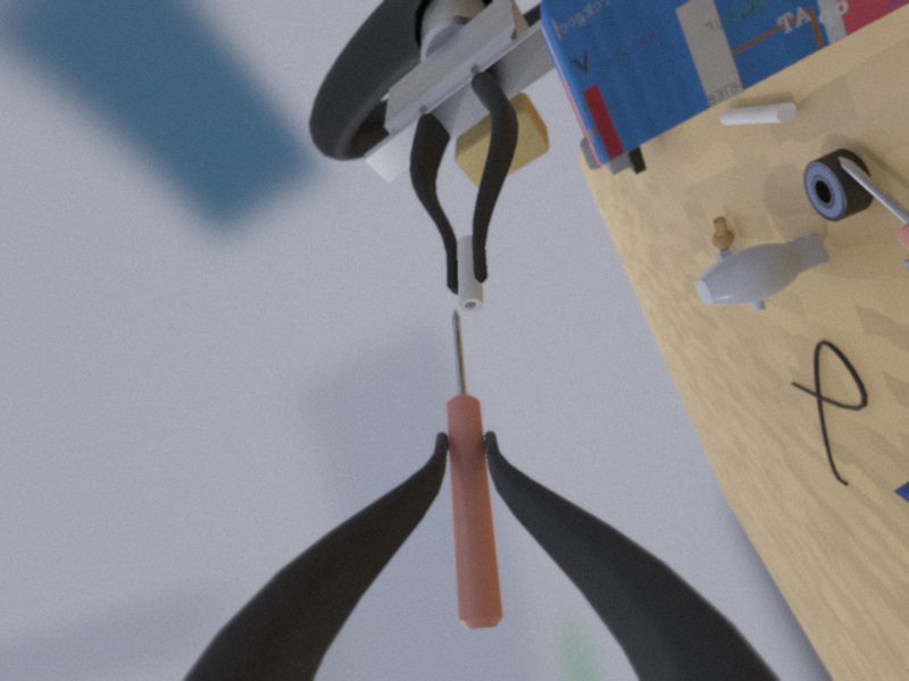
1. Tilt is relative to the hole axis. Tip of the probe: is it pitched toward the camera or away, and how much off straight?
Away, 2.1°
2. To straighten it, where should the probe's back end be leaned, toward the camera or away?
It should be leaned away from the camera.
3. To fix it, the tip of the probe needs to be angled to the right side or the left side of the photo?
It needs to be angled to the right side.
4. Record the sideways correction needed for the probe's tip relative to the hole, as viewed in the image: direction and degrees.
Right, 2.8°
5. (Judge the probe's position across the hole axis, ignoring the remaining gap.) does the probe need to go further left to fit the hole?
no
